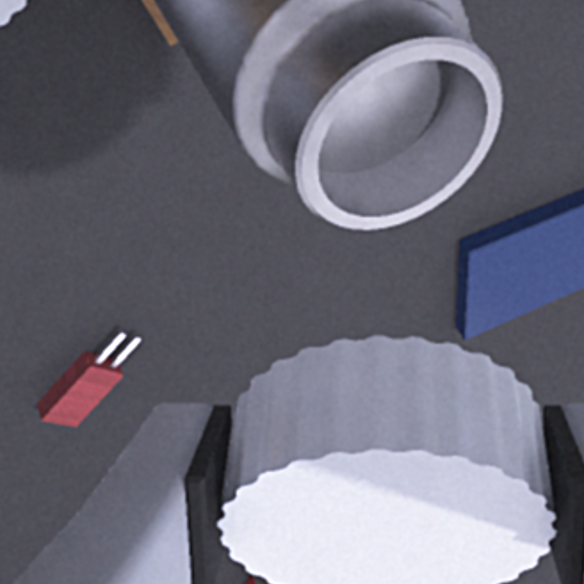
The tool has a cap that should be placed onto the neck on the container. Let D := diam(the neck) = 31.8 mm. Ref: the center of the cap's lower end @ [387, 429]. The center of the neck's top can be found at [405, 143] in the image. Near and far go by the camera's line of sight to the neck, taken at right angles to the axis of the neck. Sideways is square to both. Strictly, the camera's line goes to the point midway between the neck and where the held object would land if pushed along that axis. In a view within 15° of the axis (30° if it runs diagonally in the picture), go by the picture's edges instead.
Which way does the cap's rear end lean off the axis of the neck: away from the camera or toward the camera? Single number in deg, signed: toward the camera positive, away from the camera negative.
+11
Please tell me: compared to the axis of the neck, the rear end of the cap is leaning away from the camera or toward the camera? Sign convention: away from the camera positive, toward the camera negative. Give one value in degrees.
-11
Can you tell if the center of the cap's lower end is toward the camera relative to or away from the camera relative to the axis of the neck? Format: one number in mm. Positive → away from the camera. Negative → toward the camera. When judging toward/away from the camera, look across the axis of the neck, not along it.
+9.9
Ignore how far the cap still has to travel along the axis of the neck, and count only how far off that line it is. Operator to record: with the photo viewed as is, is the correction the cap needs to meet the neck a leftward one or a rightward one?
Rightward
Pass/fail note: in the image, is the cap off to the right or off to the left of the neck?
Off to the left
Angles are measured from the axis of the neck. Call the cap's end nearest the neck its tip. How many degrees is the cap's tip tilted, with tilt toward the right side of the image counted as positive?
25°
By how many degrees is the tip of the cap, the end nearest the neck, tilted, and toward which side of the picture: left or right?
25° to the right
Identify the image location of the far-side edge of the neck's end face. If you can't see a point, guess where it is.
[438, 204]
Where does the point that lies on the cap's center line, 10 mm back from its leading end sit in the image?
[387, 506]
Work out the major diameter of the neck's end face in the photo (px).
225
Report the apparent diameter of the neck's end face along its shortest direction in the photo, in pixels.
151
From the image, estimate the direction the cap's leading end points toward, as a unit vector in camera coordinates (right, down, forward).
[0.00, -0.70, 0.72]
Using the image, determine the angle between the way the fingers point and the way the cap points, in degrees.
29
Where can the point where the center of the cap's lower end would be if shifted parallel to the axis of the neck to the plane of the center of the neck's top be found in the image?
[296, 273]
